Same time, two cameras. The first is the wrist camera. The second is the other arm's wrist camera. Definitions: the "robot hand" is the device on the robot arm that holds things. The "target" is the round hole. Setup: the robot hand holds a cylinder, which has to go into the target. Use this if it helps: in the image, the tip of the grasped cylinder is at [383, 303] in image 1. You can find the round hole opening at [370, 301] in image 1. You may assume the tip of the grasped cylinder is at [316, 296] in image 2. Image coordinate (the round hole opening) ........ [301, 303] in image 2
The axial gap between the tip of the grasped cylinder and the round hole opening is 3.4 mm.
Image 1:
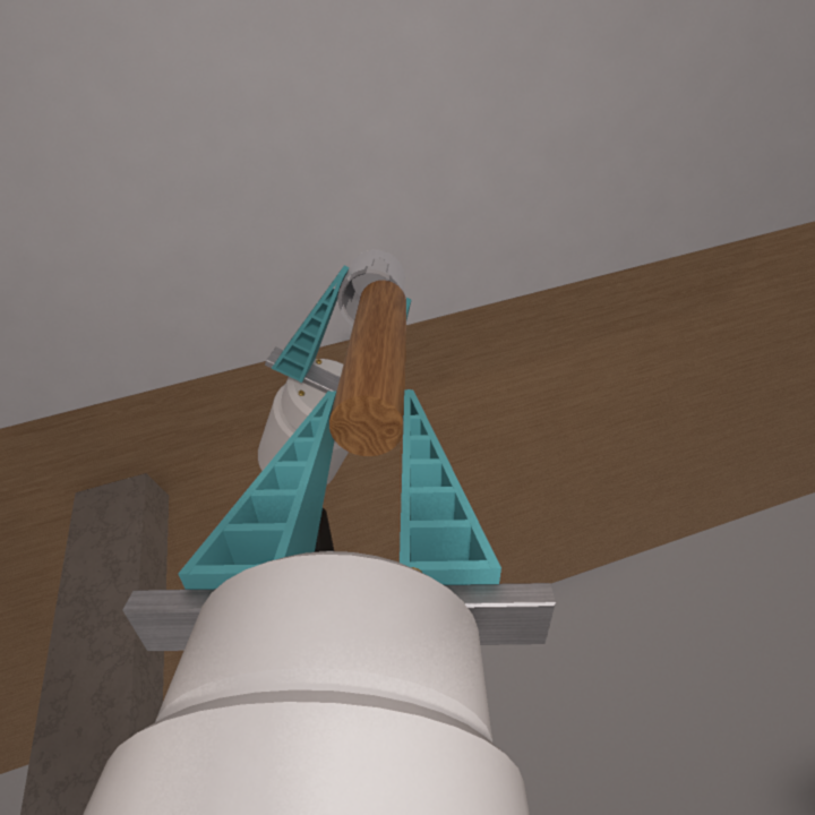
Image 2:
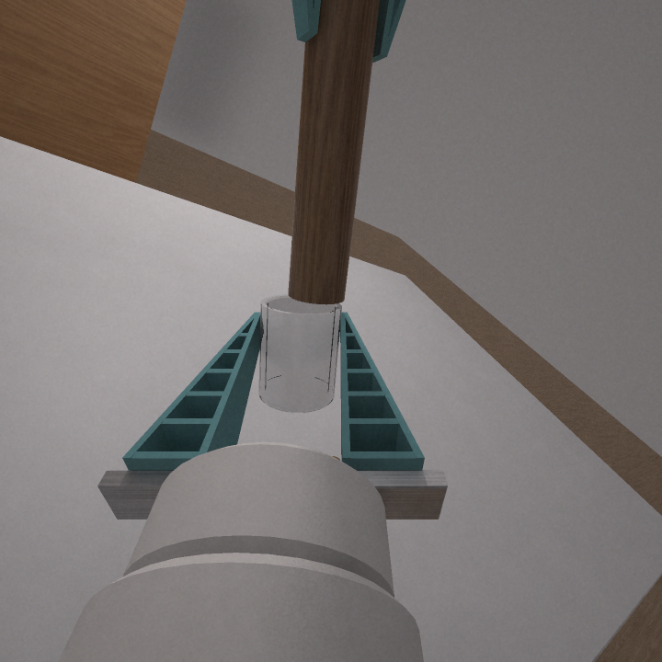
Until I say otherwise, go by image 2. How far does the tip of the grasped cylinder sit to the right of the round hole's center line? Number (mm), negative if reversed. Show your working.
Tip at [316, 296], round hole at [301, 303]
Gap along the axis ≈ 3.4 mm
Pushed straight in, it lands at [316, 303]
Its miss has a component of 14.0 px to the right
Scale that way ≈ 2.03 px/mm
Offset = 14.0 / 2.03 = 6.9 mm
Answer: 6.9
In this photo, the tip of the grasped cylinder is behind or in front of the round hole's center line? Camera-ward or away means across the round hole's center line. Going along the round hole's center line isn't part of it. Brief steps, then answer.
Image 2: tip at [316, 296], round hole at [301, 303]
Image 1: tip at [383, 303], round hole at [370, 301]
Let g be the gap along the axis, d the offset away from image 2's camera, and s the offset to the right in image 2
s ≈ 6.9 mm
In image 2 it looks 4.1 mm out along the axis: 0.97 g + 0.24 d = 4.1
In image 1 it looks -1.3 mm out along the axis: 0.34 g - 0.93 d + 0.11 s = -1.3
Solving: g = 3.4 mm, d = 3.4 mm
Answer: Behind
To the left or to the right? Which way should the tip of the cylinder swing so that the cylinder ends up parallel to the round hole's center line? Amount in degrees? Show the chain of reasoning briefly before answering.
Tip at [316, 296]
50 mm back along its center line: [326, 189]
If it were straight, that would be at [323, 189]
The difference has a component of 2.7 px to the right
At about 2.2 px/mm, that's 2.7 / 2.2 = 1.2 mm
Its back end leans asin(1.2 / 50) = 1° that way, so its tip points to the left
Answer: Right, 1 degree
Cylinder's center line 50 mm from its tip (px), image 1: [378, 339]
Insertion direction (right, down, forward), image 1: [0.00, -0.52, 0.85]
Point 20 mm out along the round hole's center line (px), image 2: [304, 262]
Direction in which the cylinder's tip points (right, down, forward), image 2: [-0.11, 0.94, 0.33]
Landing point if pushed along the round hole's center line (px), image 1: [383, 301]
